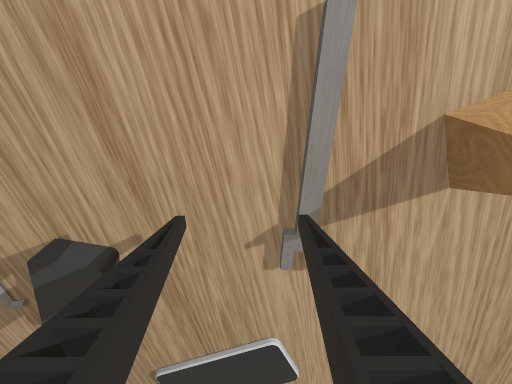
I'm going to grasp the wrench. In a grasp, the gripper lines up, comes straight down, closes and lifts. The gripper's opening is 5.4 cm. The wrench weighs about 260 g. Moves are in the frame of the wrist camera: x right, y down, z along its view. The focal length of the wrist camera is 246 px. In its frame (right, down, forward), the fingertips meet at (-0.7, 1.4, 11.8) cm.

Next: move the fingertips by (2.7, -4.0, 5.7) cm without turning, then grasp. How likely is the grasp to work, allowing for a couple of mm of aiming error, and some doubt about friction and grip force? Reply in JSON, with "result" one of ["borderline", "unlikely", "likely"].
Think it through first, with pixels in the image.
Open fingertips: (246, 156) and (322, 155)
Their height above the table: 0.3 cm
Way in: a finger hits the wrench at (323, 162).
Answer: {"result": "unlikely"}
